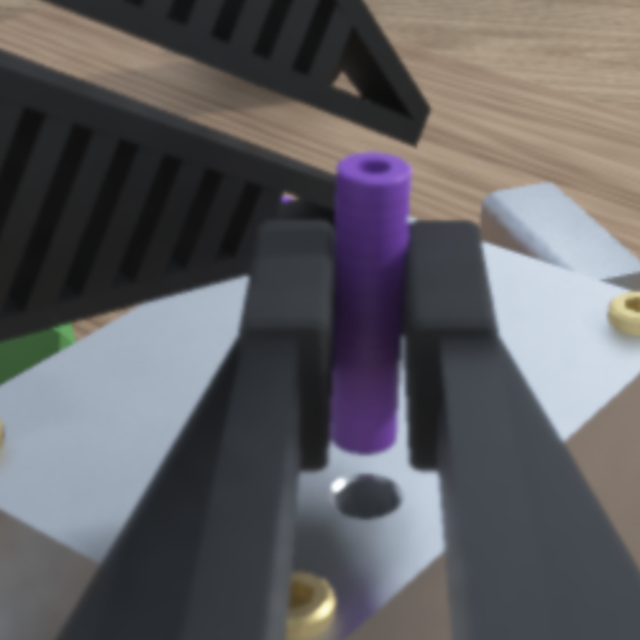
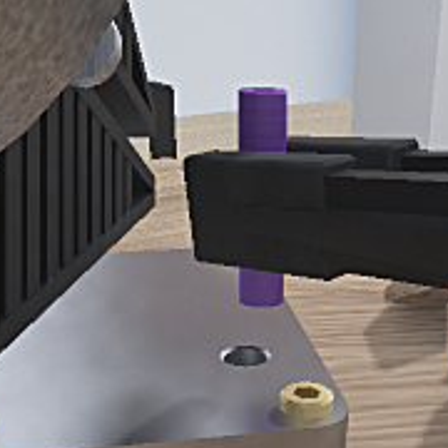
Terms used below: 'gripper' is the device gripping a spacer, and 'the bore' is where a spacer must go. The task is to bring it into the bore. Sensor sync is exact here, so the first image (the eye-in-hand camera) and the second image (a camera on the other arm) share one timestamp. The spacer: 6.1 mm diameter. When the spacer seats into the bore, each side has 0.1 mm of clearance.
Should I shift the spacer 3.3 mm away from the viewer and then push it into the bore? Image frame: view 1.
Yes. It's already straight, so go ahead.
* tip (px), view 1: (363, 436)
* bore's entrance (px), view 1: (366, 496)
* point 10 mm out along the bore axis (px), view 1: (366, 409)
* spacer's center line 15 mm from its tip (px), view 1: (369, 290)
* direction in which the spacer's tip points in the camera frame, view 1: [-0.03, 0.86, 0.50]
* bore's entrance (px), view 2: (245, 355)
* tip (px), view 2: (261, 300)
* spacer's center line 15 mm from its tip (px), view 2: (261, 187)
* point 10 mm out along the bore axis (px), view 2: (244, 289)
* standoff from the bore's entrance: 9.3 mm
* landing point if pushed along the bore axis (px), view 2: (261, 362)
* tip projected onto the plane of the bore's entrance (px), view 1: (363, 517)
